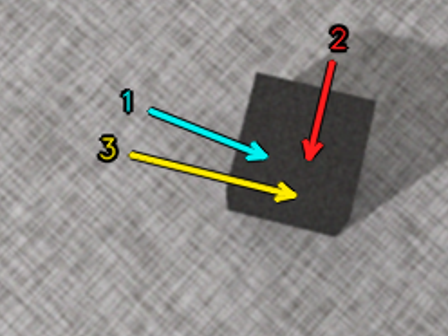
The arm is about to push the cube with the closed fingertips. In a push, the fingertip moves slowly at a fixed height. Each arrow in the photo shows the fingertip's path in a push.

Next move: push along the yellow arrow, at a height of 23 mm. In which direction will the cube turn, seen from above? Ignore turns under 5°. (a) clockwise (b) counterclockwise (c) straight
b

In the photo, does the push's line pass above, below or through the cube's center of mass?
Below it

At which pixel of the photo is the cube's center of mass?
[297, 158]

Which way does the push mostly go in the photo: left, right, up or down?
right

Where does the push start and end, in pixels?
From [132, 155] to [293, 195]
